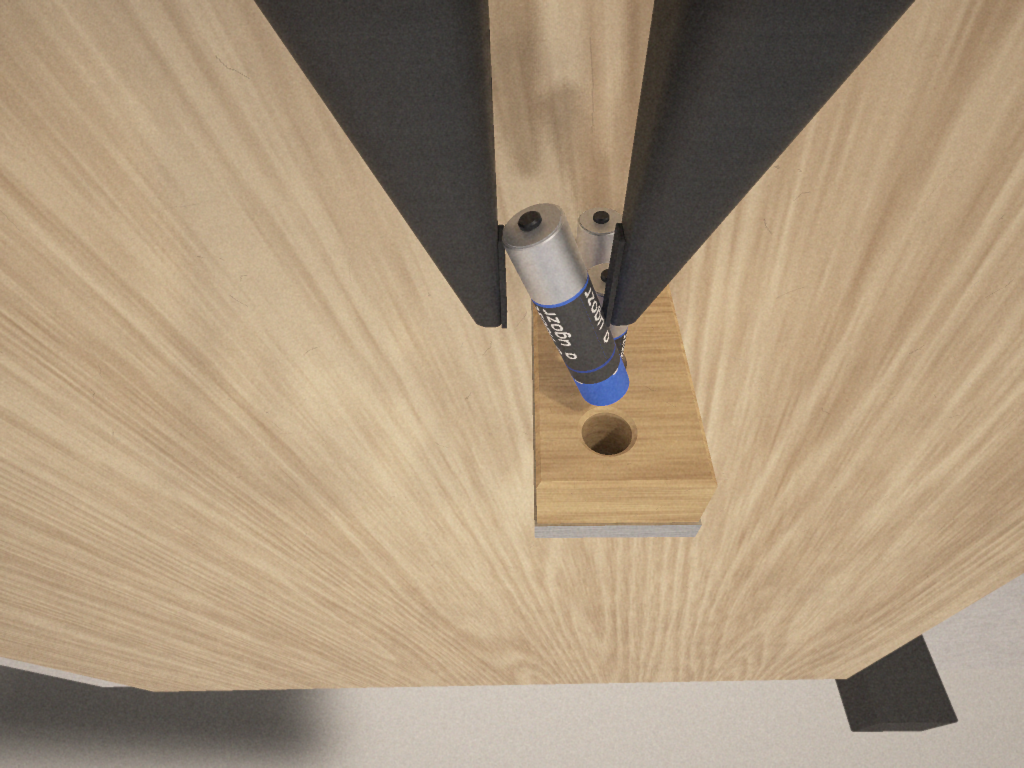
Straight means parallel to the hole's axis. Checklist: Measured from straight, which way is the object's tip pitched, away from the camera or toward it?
The tip is pitched 5° away from the camera.
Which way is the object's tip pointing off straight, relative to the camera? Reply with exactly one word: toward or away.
away
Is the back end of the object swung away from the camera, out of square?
No
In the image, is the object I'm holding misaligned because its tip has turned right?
Yes
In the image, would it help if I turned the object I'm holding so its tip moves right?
No
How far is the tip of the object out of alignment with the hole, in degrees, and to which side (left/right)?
19 degrees, right
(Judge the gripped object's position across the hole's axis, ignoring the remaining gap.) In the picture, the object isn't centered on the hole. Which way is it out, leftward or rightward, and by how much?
Leftward, 1.9 mm
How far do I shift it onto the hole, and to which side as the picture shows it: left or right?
1.9 mm to the right
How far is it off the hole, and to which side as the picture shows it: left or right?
1.9 mm to the left
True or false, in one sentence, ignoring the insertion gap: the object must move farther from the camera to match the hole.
False, it must not move farther from the camera.
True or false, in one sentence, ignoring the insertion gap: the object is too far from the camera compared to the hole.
True, it is too far from the camera.
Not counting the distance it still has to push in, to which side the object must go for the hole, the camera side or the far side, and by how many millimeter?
To the camera side, 5.0 mm.
